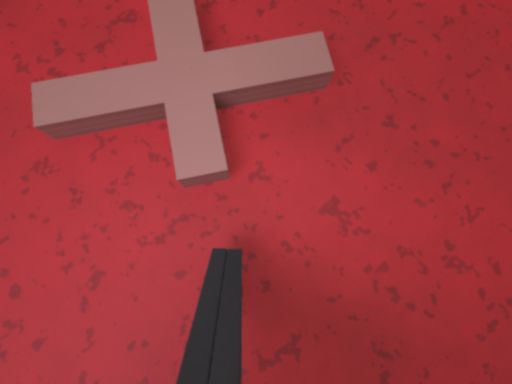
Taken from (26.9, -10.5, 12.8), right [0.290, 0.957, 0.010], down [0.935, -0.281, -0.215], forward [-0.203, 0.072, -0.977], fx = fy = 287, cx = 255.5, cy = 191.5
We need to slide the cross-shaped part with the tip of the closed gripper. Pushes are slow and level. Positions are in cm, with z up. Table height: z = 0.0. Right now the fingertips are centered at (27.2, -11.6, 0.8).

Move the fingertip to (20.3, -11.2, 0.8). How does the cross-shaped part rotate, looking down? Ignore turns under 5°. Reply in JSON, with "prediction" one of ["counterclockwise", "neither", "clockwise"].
{"prediction": "neither"}

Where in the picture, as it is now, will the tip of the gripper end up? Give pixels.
(196, 115)

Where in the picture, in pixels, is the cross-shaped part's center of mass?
(188, 86)

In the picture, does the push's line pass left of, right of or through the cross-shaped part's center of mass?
Through it
